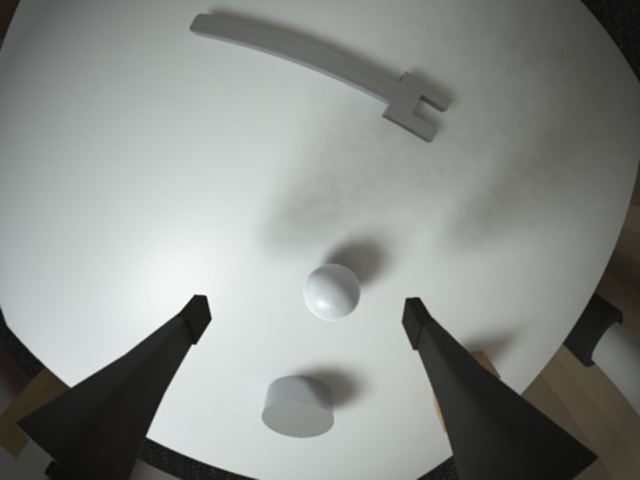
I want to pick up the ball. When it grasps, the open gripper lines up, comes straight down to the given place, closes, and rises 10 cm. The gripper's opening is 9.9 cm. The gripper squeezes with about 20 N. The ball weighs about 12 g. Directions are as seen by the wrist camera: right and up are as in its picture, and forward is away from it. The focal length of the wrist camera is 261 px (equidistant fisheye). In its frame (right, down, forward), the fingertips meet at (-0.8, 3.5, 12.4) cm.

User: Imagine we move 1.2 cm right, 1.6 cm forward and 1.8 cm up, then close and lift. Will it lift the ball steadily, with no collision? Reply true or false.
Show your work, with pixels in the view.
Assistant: Open fingertips: (239, 270) and (415, 271)
Their height above the table: 2.2 cm
Way in: clear.
The fingers overlap it by 0.8 cm from their tips.
They meet a corner or a slope.
That's too steep for friction to hold.
Answer: false

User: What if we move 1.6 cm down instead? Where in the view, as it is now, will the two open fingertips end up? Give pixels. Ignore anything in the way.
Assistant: (212, 336) and (401, 340)

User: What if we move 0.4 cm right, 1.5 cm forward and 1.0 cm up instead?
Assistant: (225, 285) and (402, 286)

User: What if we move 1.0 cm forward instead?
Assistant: (216, 303) and (397, 306)
